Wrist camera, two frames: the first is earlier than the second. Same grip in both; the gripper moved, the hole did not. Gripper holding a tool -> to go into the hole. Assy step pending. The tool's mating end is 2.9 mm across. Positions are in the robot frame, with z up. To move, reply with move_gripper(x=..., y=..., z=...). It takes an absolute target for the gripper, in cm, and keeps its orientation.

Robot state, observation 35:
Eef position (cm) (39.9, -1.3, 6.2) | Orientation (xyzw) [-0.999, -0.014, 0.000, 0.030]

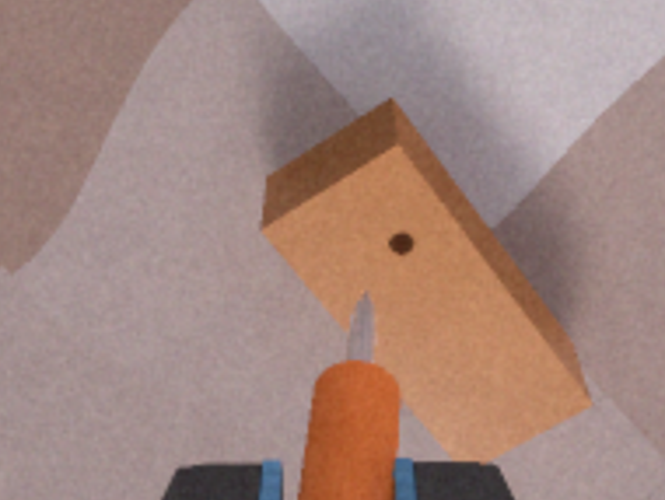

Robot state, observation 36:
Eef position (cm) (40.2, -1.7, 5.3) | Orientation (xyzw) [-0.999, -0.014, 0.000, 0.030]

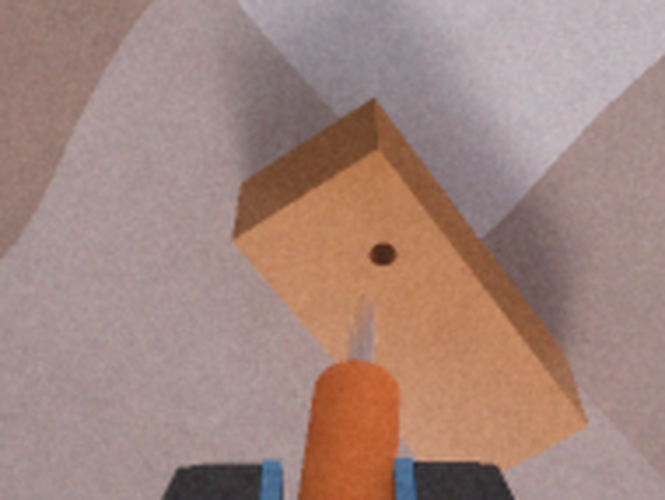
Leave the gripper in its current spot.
move_gripper(x=40.2, y=-1.7, z=5.3)
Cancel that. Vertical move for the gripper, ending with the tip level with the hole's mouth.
move_gripper(x=40.2, y=-1.7, z=4.4)
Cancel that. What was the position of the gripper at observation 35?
(39.9, -1.3, 6.2)
